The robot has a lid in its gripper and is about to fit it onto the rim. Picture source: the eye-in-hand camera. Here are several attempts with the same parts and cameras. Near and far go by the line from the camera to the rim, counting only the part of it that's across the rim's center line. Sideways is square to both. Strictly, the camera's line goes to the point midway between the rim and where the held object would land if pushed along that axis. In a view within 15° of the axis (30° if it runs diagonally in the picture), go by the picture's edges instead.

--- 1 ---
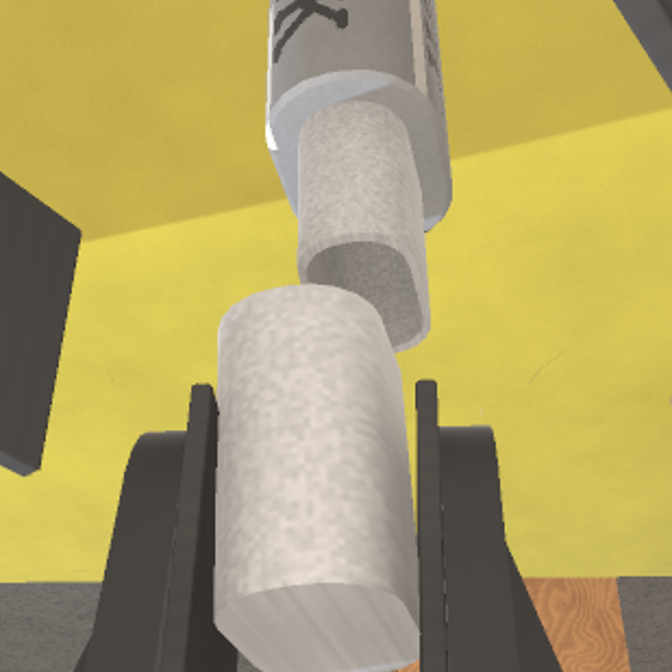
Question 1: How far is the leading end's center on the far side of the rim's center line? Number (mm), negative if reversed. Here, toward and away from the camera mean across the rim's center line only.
1.2
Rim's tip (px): [366, 299]

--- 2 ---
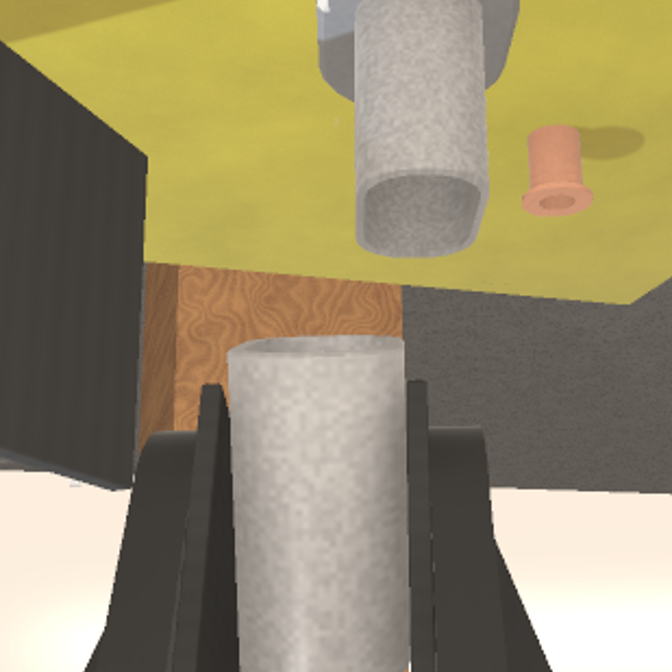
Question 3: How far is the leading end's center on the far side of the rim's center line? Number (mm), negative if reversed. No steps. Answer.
4.2
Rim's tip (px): [419, 217]

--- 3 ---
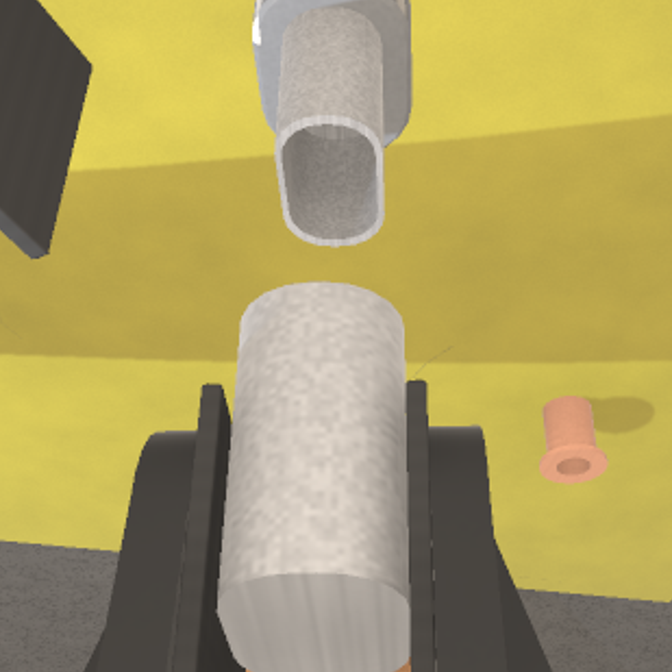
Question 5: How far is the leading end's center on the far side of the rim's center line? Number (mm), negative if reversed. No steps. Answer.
0.0
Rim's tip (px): [331, 185]

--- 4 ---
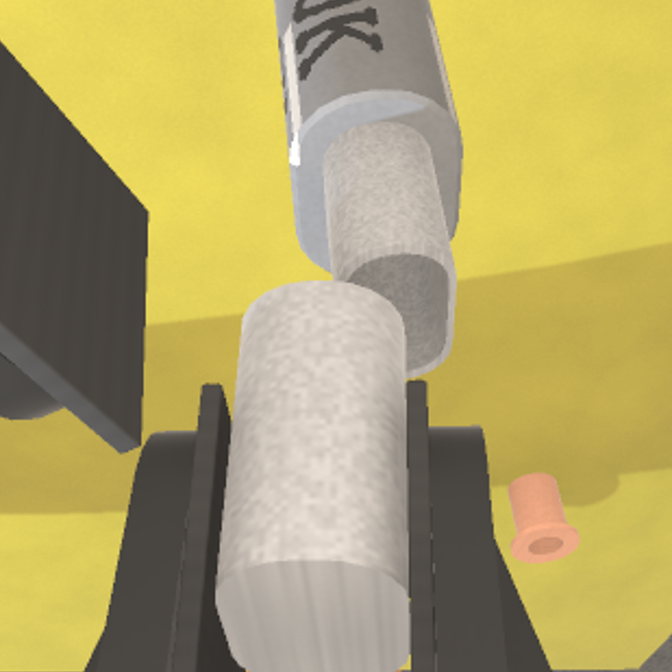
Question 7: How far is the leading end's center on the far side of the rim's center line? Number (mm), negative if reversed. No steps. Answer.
1.9
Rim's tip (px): [397, 317]

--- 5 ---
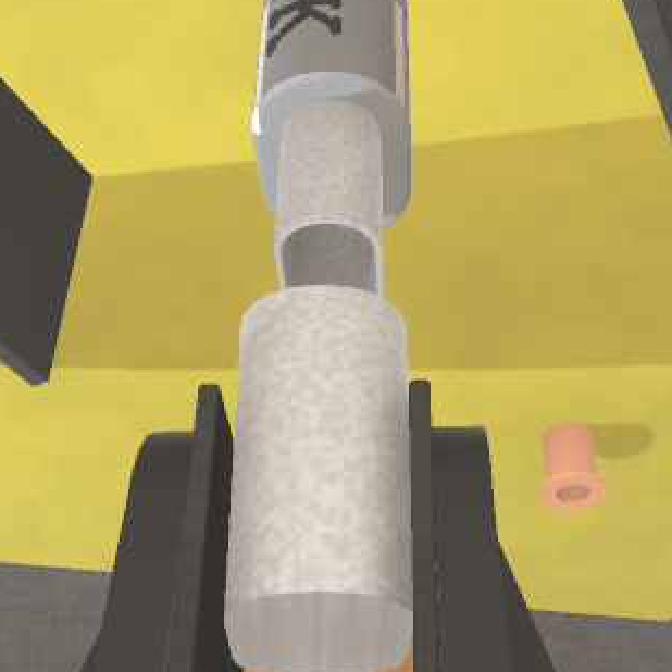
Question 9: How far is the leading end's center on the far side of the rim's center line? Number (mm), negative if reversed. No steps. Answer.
-6.6
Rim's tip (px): [330, 278]

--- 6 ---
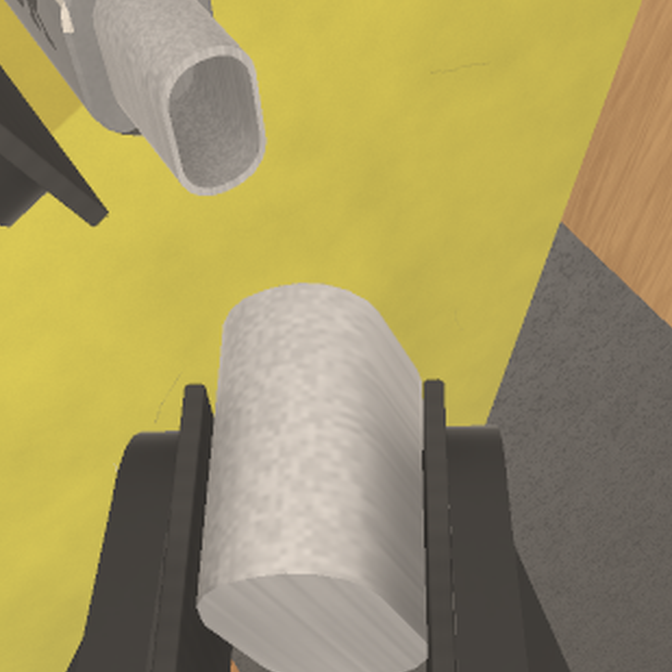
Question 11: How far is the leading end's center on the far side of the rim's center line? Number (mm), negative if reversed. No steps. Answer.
0.9
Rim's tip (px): [216, 124]
